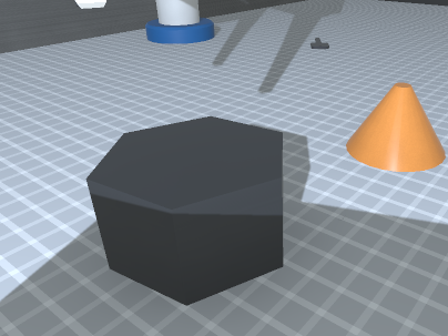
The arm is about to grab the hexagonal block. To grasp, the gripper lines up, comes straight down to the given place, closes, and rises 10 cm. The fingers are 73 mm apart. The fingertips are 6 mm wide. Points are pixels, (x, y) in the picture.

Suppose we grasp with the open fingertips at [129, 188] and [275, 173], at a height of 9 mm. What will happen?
A finger catches its edge, and pushes it aside.
